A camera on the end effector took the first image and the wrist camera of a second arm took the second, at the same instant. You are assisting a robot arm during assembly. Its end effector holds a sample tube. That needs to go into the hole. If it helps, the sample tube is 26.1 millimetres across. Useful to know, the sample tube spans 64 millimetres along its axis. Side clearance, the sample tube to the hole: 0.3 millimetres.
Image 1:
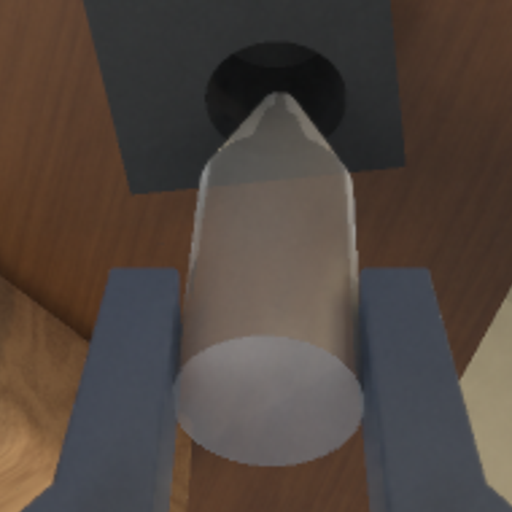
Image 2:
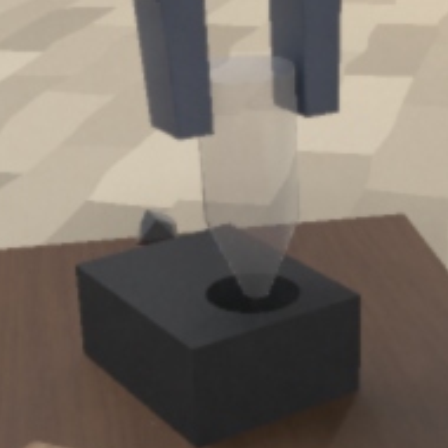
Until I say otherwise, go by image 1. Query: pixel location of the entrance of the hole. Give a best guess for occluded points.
(276, 100)

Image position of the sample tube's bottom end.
(279, 106)

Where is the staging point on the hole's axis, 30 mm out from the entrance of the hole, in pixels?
(277, 215)

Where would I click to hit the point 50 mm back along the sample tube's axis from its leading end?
(270, 320)

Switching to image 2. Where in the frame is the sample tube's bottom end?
(256, 292)

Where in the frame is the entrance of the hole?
(252, 292)

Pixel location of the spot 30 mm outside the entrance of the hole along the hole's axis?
(249, 191)

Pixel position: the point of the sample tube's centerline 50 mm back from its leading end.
(246, 120)

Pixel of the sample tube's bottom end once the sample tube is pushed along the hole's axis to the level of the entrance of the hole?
(256, 293)

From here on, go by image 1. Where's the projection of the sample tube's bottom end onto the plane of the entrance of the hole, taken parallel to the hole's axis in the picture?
(279, 105)

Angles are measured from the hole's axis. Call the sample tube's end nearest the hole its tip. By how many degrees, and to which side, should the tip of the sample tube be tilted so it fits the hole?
2° to the left

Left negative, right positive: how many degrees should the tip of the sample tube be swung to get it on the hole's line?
-2°

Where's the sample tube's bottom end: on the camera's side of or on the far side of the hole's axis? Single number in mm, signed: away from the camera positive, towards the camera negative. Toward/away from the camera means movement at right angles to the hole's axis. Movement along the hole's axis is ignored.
1

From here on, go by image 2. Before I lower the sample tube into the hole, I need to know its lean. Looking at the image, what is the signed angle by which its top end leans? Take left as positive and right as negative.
2°
